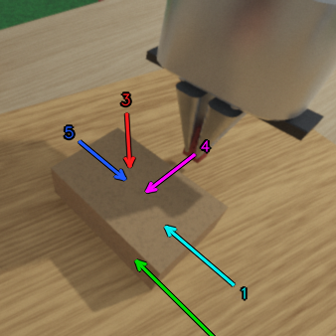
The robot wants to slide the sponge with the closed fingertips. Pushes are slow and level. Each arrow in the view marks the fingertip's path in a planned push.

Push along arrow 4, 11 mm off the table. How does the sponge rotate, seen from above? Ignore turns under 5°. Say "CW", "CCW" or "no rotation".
no rotation
